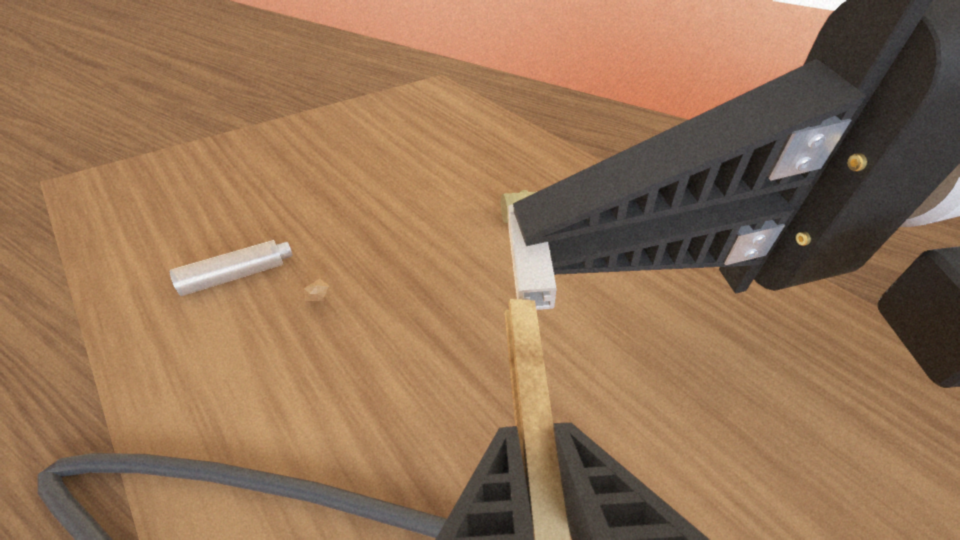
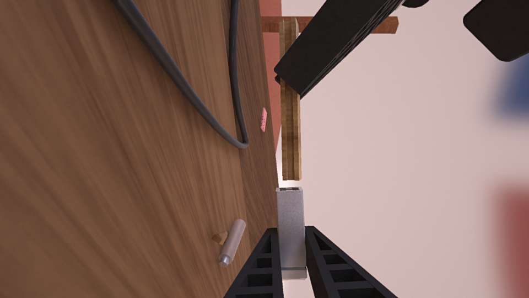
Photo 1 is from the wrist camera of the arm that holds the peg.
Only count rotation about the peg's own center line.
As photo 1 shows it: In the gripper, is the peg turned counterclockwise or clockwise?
Clockwise
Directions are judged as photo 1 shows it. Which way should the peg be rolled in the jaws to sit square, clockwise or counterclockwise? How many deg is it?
13 degrees counterclockwise
